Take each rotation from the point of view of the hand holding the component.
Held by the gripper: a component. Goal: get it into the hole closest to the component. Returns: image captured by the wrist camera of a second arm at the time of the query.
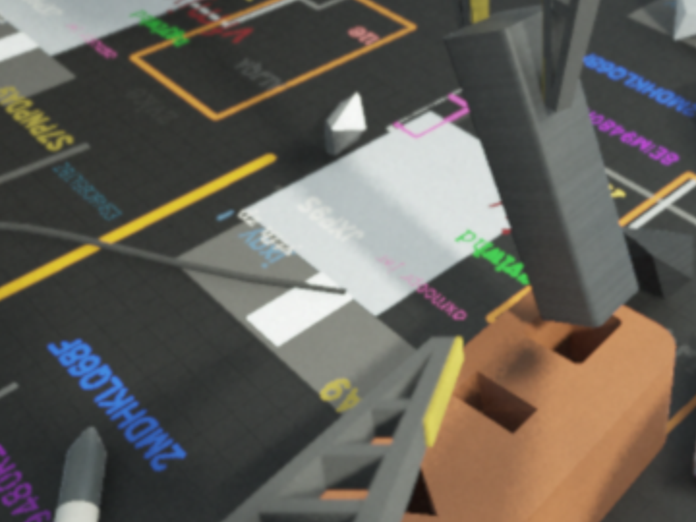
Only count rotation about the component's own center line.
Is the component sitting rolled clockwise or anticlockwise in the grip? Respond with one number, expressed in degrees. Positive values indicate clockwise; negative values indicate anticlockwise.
-16.6
